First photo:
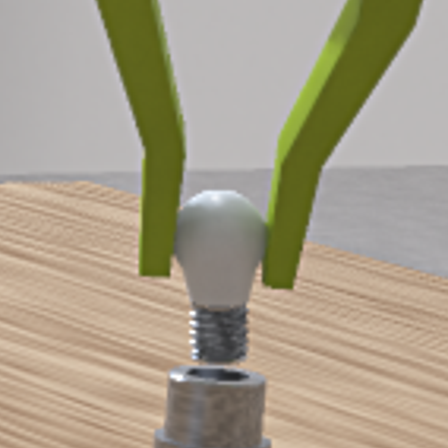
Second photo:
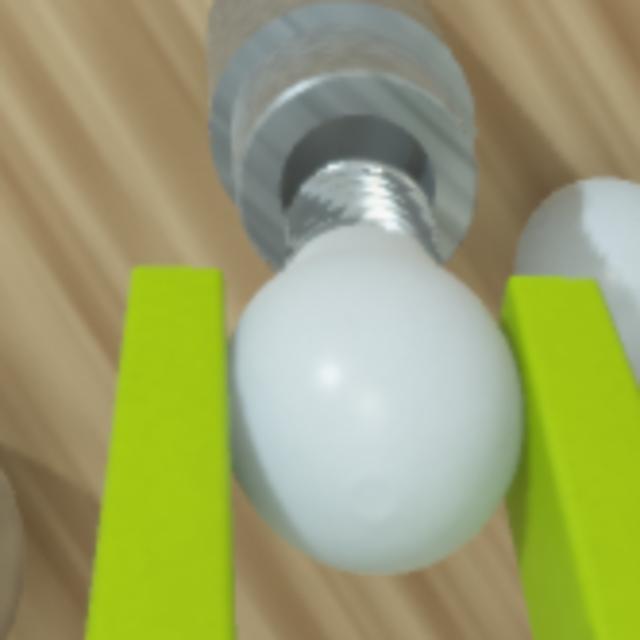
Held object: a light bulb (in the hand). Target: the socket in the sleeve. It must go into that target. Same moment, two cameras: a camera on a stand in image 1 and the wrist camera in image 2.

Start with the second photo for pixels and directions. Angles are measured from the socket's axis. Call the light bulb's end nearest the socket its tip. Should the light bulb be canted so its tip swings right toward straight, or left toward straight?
Left
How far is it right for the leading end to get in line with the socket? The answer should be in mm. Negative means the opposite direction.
0
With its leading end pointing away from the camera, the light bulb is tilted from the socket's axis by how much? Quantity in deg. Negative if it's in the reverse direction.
-0.5
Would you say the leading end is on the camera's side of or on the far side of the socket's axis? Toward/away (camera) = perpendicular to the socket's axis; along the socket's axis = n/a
far side
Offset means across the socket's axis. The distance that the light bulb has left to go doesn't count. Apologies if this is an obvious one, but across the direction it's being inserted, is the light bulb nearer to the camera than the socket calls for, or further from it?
further
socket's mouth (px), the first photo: x=217, y=374
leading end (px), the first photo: x=219, y=359
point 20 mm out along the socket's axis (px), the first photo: x=225, y=276
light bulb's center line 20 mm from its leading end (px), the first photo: x=219, y=260
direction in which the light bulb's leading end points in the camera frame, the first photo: [0.01, 0.98, 0.20]
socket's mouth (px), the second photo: x=357, y=189
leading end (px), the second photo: x=360, y=226
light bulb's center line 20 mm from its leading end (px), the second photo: x=367, y=364
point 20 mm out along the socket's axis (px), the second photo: x=388, y=308
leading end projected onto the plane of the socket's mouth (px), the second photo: x=356, y=207
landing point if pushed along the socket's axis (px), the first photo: x=218, y=376
